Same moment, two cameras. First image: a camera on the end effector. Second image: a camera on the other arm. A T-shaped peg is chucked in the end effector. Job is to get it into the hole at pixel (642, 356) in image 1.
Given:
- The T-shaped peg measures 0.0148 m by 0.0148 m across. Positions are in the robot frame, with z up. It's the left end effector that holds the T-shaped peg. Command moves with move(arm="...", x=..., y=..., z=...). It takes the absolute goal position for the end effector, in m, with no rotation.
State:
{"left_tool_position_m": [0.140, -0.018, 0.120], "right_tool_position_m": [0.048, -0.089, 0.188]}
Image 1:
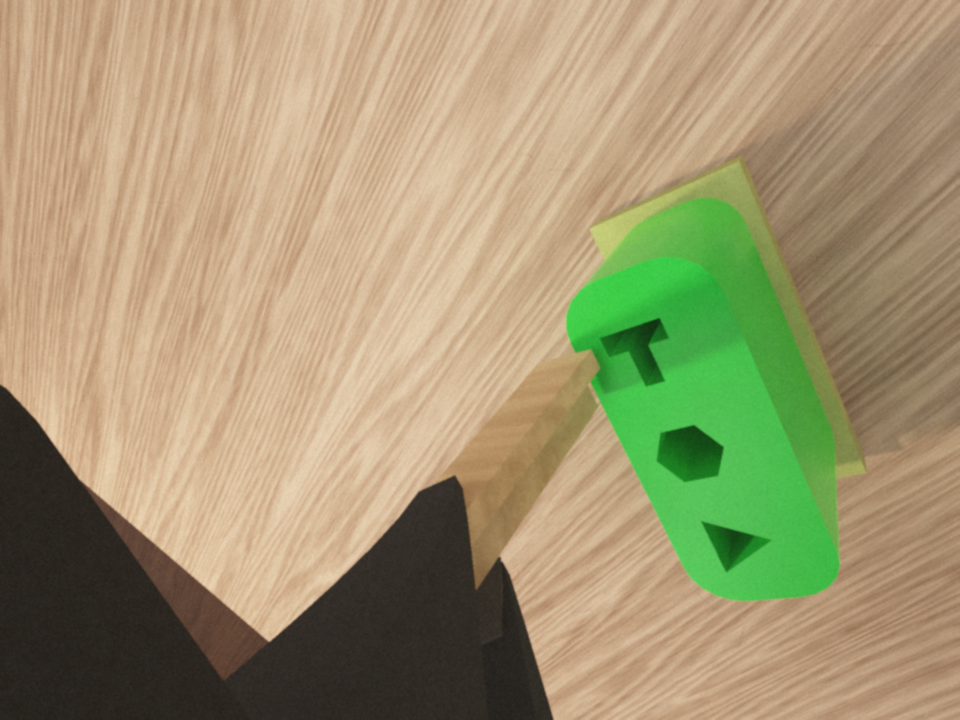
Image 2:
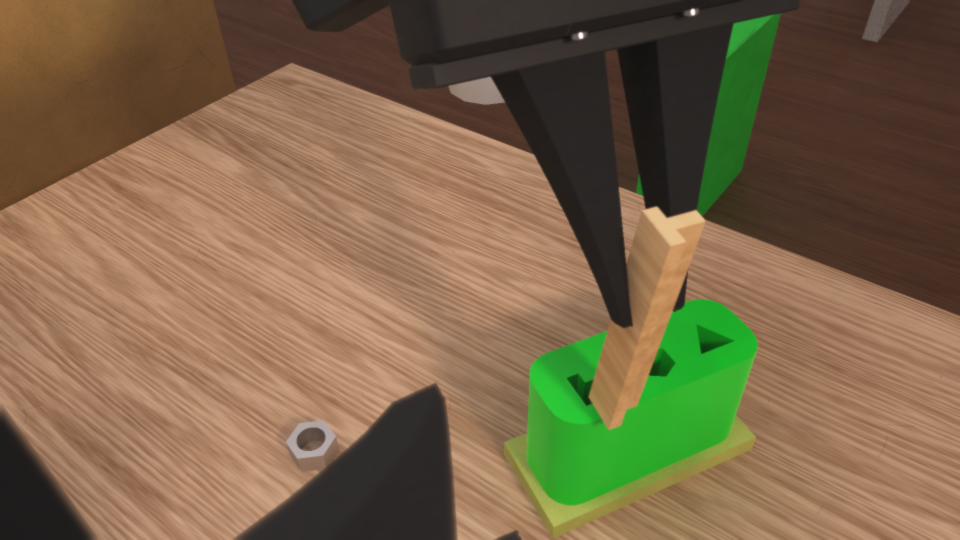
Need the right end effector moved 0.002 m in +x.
move(arm="right", x=0.050, y=-0.089, z=0.188)
